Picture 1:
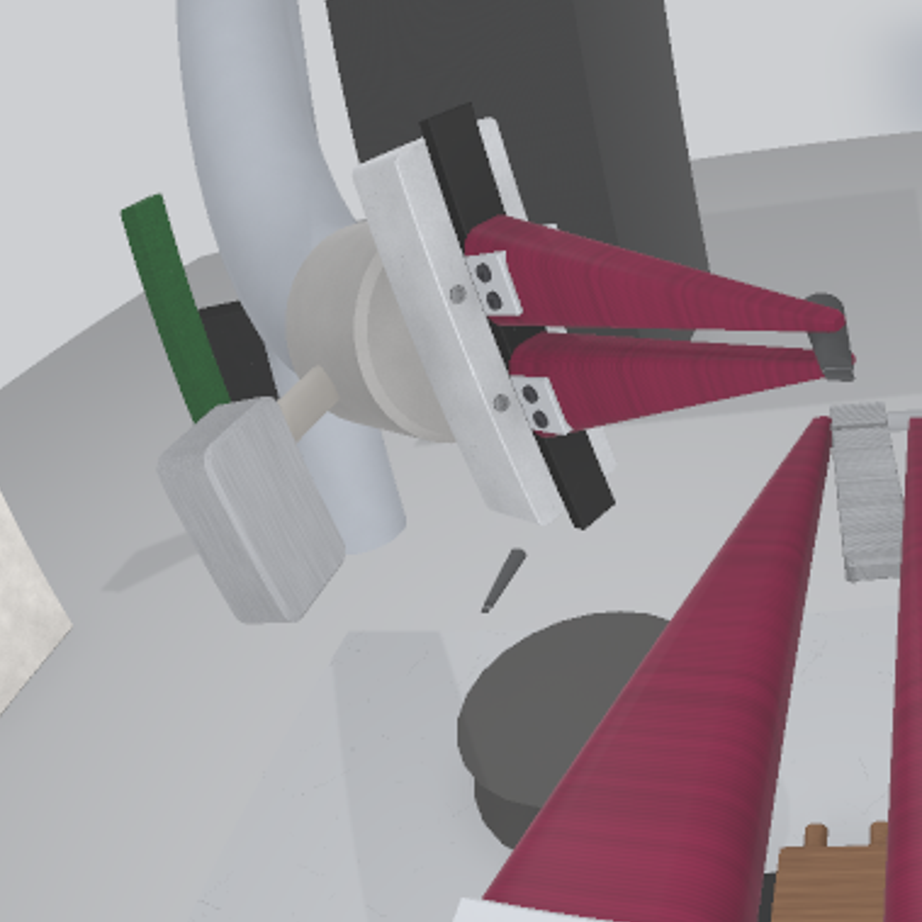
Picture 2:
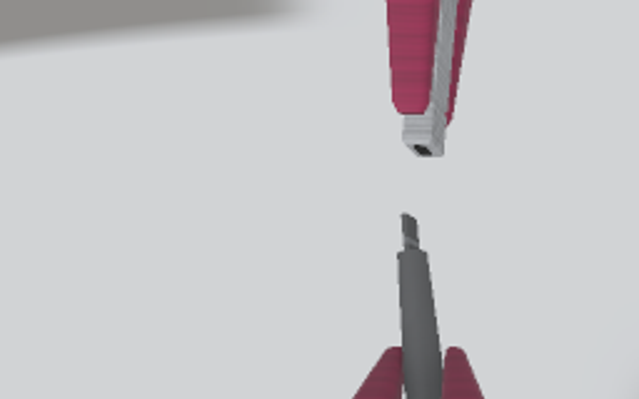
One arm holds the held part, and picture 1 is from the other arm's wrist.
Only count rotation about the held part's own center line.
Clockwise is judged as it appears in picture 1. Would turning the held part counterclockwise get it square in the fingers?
Yes

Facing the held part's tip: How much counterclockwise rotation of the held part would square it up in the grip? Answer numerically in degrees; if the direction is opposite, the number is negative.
17

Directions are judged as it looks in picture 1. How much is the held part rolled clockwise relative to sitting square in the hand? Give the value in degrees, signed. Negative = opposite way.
17

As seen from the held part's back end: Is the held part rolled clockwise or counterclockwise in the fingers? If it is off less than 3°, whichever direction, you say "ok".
Counterclockwise
